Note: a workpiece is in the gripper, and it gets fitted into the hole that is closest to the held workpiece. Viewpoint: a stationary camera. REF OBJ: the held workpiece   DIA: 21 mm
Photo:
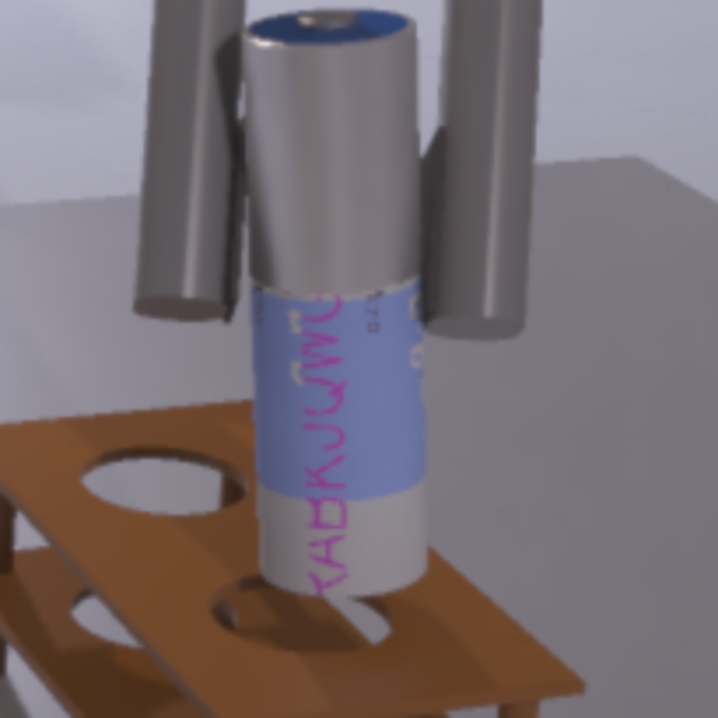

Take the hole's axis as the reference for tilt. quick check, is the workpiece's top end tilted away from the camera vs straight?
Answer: yes
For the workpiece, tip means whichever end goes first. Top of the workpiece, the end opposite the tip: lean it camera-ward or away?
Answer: Camera-ward
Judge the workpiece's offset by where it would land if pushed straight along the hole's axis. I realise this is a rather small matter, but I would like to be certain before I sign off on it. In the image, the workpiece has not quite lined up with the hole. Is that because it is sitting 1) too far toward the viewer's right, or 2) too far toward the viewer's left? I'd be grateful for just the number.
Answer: 1
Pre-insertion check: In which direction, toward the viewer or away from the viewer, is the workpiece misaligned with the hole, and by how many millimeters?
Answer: Away from the viewer, 5.8 mm
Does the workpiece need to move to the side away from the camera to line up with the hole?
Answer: No
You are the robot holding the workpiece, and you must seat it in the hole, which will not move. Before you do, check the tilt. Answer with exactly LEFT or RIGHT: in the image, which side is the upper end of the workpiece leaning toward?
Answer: LEFT
